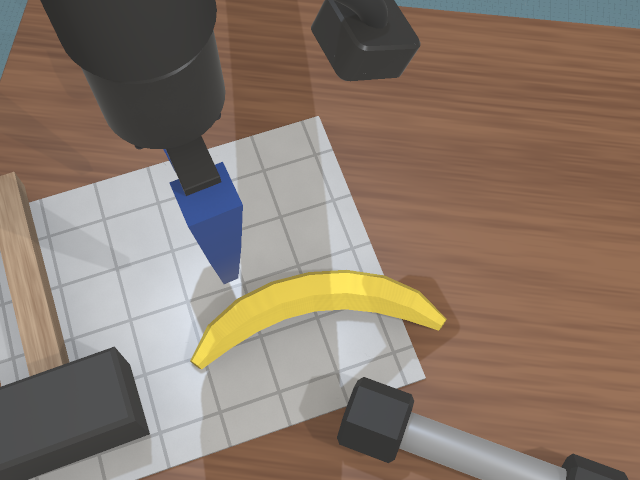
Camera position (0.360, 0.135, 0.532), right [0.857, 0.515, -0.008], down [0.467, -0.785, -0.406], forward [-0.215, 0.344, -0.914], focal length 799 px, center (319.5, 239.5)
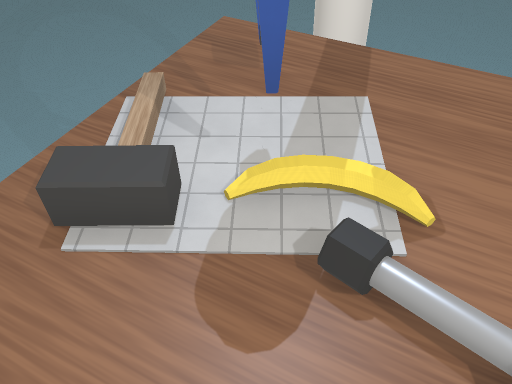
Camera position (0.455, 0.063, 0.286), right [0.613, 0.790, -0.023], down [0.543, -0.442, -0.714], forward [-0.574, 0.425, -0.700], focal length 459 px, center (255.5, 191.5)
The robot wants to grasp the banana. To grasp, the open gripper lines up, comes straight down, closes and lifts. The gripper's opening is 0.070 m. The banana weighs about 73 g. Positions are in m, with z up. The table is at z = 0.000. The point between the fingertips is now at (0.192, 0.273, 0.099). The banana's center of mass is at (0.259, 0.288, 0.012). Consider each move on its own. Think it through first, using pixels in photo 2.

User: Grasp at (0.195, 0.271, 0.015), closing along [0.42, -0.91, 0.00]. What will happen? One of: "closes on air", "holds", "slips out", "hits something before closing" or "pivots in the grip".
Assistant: Open fingertips: (250, 170) and (283, 127)
Their height above the table: 0.015 m
Way in: a finger hits the banana at (253, 168).
Answer: hits something before closing

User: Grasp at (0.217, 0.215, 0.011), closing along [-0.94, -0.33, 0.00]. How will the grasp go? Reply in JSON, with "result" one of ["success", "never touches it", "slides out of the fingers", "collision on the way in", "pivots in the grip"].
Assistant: Open fingertips: (200, 176) and (267, 206)
Their height above the table: 0.011 m
Way in: clear.
The fingers overlap it by 0.001 m from their tips.
They meet a corner or a slope.
That's too steep for friction to hold.
Answer: {"result": "slides out of the fingers"}
